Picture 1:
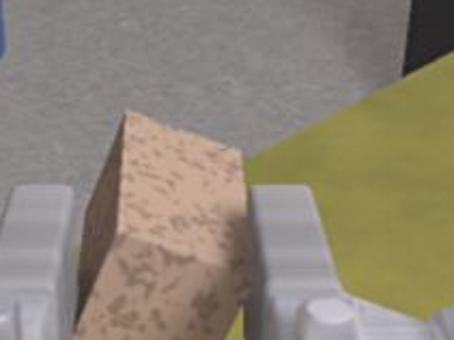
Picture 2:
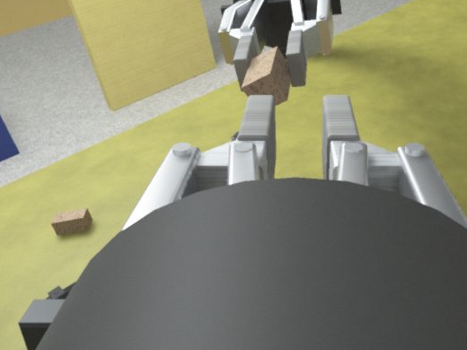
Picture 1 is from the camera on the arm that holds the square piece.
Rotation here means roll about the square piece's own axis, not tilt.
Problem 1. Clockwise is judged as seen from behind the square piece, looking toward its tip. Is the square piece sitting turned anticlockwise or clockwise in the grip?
clockwise

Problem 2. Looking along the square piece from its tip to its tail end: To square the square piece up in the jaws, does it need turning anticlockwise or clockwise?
clockwise
